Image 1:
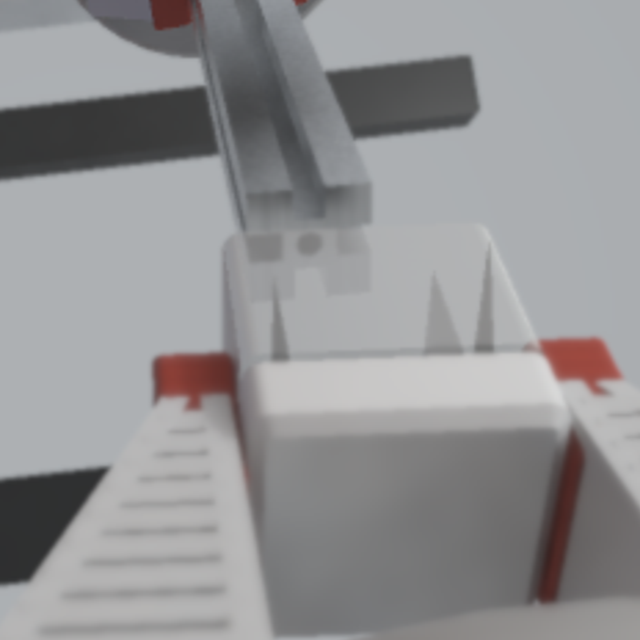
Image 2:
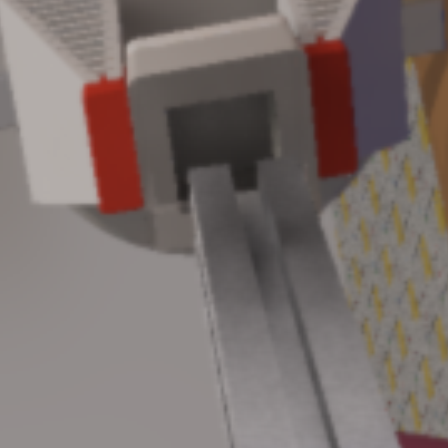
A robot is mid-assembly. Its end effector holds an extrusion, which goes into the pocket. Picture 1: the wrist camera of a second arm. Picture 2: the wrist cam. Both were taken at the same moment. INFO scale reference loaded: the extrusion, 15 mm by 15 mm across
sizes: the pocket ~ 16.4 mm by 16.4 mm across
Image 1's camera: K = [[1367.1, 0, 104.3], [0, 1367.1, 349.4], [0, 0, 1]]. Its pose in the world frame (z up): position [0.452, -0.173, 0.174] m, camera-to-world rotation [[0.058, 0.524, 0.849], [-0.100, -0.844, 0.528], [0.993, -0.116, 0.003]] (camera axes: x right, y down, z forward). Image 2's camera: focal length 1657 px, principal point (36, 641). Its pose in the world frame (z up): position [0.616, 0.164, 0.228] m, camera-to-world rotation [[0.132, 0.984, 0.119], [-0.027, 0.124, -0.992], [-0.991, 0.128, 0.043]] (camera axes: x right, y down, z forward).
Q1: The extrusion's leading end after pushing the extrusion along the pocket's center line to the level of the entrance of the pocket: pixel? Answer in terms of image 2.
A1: (235, 170)
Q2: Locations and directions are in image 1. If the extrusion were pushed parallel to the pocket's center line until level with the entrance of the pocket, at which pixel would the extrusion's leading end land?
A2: (337, 359)
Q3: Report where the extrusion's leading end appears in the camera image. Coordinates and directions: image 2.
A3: (245, 214)
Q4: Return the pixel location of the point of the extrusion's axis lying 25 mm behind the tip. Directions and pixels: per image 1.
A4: (284, 162)
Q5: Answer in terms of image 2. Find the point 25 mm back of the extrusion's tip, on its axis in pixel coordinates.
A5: (262, 282)
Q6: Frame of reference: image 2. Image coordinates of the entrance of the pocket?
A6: (226, 153)
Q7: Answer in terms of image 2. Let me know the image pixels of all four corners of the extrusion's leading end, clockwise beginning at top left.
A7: (188, 169), (296, 155), (301, 258), (196, 270)
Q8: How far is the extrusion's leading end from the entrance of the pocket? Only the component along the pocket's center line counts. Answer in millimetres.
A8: 23.9 mm
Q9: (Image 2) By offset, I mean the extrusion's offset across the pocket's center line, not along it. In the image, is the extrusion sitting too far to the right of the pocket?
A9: Yes
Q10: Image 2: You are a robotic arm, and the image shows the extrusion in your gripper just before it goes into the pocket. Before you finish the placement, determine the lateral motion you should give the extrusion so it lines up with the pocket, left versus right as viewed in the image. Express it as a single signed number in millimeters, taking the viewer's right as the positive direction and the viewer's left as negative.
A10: -1.5 mm
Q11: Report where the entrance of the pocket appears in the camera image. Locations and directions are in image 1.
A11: (348, 337)
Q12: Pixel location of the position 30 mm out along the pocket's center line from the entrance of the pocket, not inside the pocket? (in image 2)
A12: (238, 207)
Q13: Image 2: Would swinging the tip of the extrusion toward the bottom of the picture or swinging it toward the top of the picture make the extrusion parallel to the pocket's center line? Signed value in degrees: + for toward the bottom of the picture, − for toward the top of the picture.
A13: 4
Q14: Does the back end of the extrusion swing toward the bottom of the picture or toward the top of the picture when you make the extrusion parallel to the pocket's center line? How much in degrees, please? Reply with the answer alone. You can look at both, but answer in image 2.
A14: Up, 4 deg
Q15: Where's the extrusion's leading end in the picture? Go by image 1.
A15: (310, 244)
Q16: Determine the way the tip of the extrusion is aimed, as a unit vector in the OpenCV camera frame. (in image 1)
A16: [0.01, 0.52, -0.86]
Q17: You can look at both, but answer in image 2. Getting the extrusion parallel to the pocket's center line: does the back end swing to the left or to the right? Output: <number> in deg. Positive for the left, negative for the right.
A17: 1
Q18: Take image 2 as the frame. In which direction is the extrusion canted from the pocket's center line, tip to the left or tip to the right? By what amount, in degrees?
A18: Left, 1 deg
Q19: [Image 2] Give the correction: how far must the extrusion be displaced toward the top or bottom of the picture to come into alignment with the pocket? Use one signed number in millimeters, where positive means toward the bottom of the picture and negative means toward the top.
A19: -2.6 mm
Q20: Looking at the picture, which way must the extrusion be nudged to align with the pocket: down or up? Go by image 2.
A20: Up
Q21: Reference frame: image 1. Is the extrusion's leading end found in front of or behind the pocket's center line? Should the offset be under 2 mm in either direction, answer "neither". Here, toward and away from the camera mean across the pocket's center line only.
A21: Behind
